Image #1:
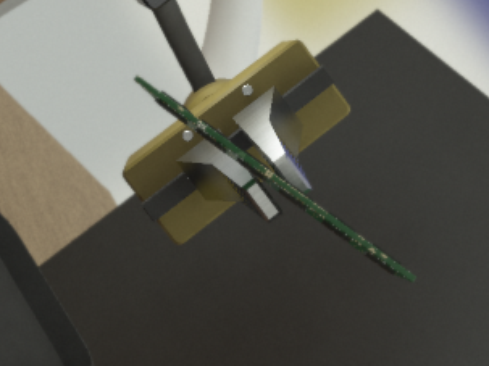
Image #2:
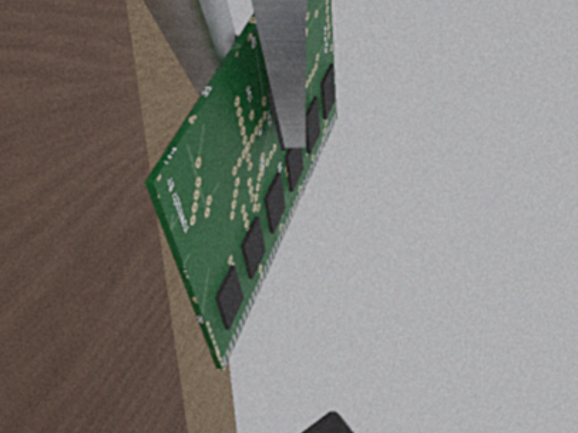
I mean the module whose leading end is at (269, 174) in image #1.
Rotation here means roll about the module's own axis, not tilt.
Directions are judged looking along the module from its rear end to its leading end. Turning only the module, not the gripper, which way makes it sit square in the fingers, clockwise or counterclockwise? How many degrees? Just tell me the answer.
17° counterclockwise

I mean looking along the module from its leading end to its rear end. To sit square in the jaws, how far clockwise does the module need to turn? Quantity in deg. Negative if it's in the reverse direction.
+17

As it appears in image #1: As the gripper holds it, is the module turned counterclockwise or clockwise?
counterclockwise
